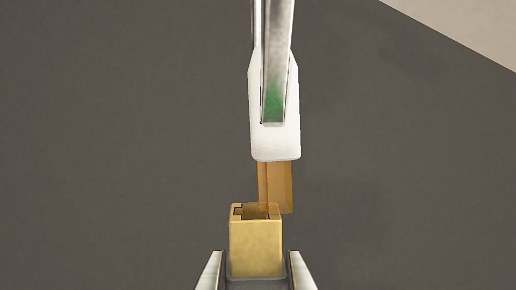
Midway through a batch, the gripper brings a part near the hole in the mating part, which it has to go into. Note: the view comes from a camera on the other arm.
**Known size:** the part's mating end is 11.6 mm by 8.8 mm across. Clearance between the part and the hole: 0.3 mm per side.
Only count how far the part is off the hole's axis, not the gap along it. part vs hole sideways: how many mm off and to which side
6.6 mm, right
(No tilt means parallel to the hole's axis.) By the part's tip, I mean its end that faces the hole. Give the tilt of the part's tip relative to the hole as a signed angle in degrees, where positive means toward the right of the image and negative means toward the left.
+2°
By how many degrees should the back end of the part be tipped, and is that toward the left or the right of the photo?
2°, toward the right.
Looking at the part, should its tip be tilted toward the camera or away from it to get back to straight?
away
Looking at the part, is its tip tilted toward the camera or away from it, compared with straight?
toward
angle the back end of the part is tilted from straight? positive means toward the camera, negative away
-3°
